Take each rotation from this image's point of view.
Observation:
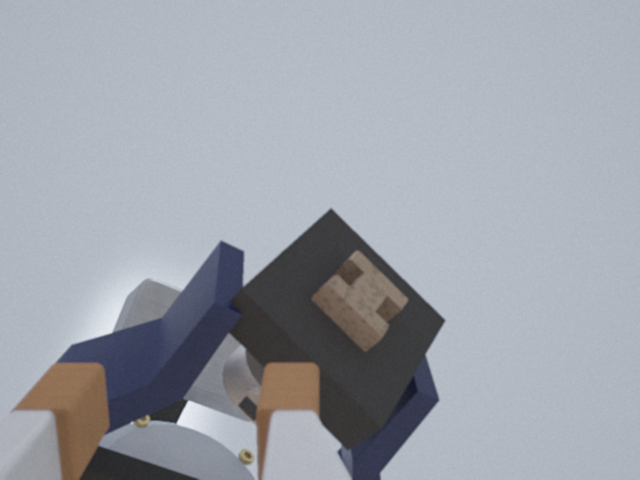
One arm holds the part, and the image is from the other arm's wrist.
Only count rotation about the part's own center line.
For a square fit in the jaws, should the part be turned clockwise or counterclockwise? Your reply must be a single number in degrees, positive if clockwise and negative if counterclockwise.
-27

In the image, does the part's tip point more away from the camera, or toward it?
Toward

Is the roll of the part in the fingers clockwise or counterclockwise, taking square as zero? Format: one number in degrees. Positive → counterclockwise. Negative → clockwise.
-27
